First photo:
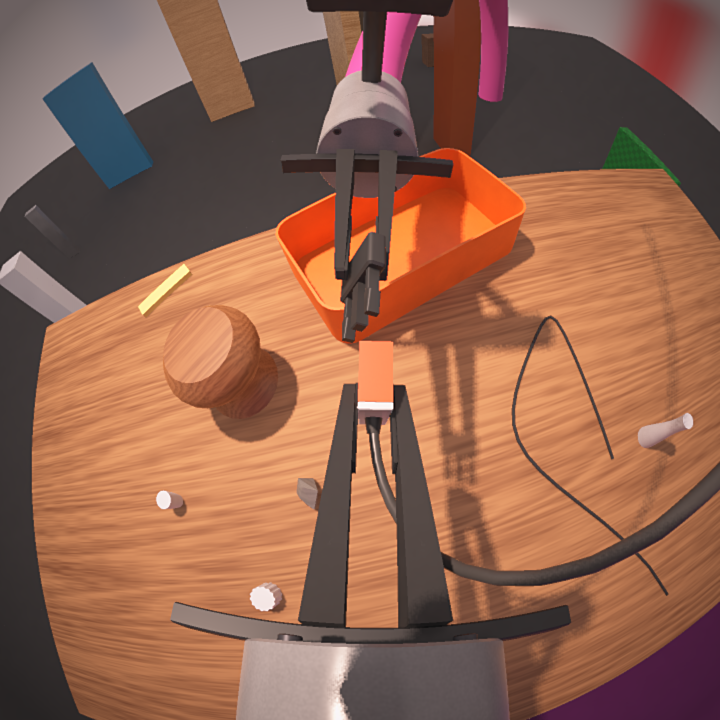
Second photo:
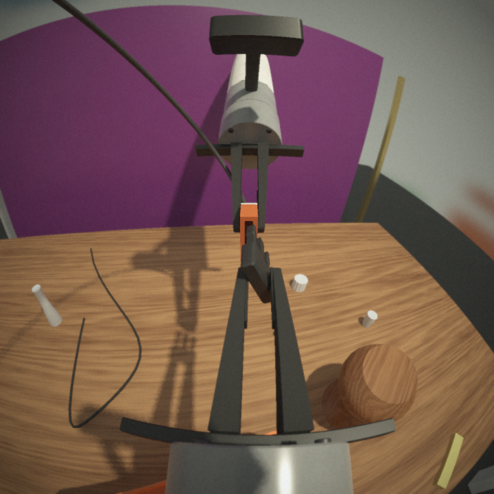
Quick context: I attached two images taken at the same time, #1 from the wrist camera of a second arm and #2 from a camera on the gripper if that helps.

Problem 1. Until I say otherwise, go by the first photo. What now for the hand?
Tilt the held part's rear end 7° toward the camera, pivoting on its leading end. Turn it 23° clockwise, as seen from its rear end. Move the held part 6.3 mm right and 5.6 mm away from the camera. Then push it straight in.

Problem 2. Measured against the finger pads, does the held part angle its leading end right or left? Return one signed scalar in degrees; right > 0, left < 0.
0

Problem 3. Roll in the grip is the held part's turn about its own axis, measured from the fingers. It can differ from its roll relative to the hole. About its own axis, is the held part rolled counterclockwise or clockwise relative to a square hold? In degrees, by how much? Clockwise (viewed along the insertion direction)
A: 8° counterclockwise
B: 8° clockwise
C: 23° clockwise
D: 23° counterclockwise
D
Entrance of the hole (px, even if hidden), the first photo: (374, 357)
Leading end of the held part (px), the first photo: (359, 327)
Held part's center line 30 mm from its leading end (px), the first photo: (362, 268)
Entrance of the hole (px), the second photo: (248, 240)
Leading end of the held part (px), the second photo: (258, 241)
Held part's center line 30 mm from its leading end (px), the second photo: (258, 274)
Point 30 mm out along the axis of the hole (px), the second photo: (248, 266)
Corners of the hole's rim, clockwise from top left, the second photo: (244, 220), (253, 220), (252, 257), (244, 257)
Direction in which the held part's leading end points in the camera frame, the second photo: [0.02, -0.63, 0.77]
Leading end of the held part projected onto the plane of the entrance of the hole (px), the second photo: (258, 233)
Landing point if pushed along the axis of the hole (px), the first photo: (358, 352)

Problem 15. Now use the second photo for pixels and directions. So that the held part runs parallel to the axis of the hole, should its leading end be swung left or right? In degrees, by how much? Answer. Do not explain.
Left, 1°
